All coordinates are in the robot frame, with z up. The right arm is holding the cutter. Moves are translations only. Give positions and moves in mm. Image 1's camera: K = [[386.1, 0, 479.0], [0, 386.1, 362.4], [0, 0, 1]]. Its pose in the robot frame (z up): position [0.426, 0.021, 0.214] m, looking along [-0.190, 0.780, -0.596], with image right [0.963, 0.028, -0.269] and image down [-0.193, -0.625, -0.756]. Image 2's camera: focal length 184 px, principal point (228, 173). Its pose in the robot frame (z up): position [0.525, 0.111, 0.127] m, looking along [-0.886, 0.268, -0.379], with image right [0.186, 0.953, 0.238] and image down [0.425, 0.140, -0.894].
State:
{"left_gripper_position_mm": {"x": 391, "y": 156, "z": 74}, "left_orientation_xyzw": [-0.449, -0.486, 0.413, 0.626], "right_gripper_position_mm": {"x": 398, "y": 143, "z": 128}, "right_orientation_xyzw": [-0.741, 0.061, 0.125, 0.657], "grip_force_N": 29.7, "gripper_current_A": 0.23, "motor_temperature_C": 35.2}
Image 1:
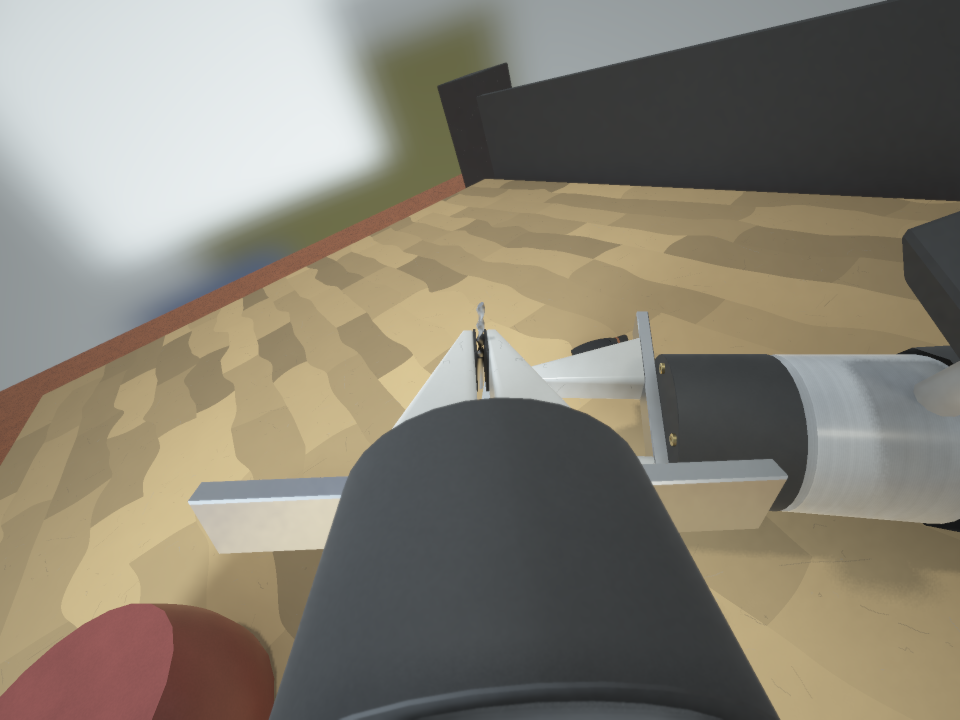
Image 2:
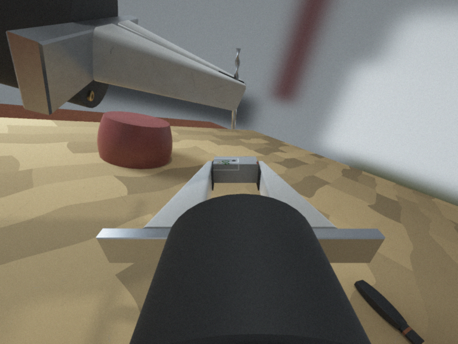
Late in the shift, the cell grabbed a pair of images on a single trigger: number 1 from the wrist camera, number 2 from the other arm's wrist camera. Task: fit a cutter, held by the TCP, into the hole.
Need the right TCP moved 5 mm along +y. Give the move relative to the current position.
{"x": 0, "y": 5, "z": 0}
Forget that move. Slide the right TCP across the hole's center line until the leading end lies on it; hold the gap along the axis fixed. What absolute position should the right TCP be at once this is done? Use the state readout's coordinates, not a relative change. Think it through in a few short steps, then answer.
Now at {"x": 398, "y": 143, "z": 128}
Move by {"x": 3, "y": 0, "z": 0}
x: 398 + 3 = 401
y: 143 + 0 = 143
z: 128 + 0 = 128
=> {"x": 401, "y": 143, "z": 128}
